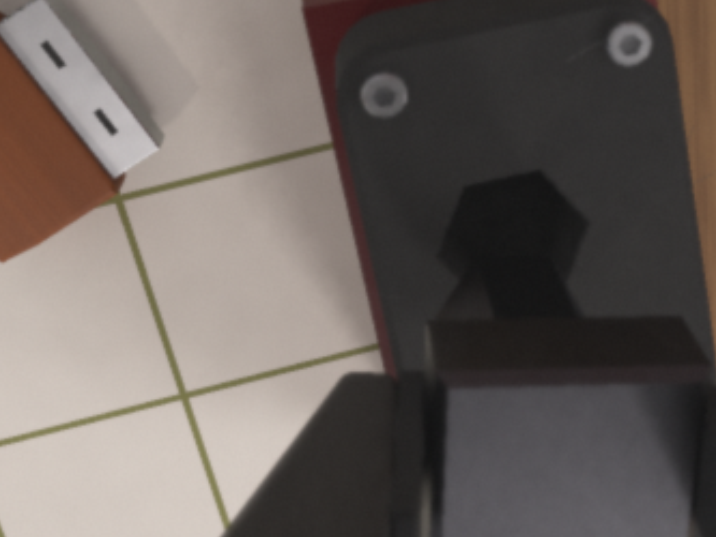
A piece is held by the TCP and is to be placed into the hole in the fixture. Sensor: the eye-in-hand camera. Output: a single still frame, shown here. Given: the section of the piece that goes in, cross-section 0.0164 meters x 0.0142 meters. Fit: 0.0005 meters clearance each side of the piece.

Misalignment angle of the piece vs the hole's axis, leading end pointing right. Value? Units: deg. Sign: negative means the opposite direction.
0
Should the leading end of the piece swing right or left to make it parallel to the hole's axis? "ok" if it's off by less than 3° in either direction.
ok
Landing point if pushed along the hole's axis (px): (499,282)
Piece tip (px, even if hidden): (508,310)
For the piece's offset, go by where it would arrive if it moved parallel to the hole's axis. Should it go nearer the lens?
Yes
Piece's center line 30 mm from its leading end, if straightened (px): (563,481)
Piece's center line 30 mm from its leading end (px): (564,481)
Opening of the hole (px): (513,239)
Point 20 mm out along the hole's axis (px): (546,325)
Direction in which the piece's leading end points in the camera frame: [-0.10, -0.25, 0.96]
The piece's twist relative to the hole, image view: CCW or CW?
CW
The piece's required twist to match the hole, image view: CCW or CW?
CCW
